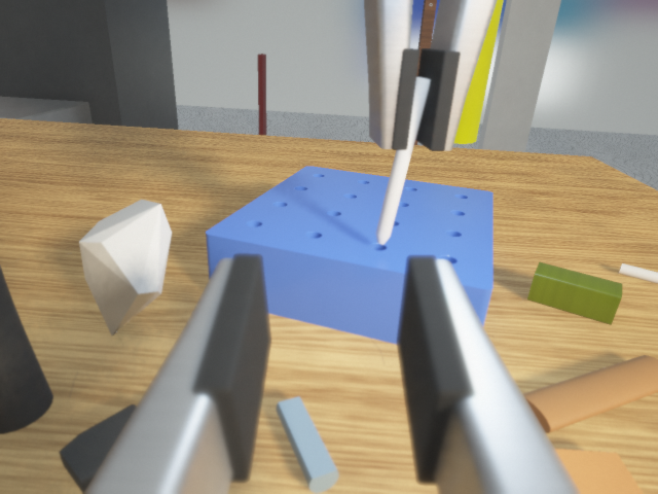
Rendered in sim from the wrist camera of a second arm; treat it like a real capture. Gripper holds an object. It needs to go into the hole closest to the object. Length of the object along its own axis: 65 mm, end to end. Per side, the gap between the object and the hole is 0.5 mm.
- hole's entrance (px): [378, 246]
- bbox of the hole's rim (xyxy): [369, 243, 386, 250]
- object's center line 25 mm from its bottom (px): [395, 184]
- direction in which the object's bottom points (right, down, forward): [-0.19, 0.91, 0.37]
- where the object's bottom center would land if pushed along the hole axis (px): [379, 250]
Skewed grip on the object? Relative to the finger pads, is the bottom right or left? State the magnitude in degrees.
8° left
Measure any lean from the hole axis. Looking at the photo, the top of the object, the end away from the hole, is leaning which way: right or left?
right
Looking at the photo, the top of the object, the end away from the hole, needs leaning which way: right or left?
left
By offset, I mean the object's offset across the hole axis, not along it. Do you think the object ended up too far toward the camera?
Yes
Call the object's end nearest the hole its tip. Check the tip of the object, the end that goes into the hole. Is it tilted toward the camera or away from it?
Toward the camera
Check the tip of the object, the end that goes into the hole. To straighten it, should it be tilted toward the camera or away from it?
Away from it
